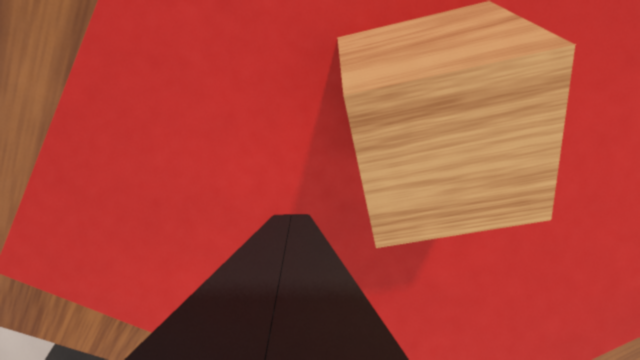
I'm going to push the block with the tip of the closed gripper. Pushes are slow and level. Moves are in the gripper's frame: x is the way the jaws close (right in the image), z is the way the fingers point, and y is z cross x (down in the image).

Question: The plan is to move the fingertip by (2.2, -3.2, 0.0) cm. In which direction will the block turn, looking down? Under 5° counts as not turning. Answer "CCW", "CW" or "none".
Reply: CW
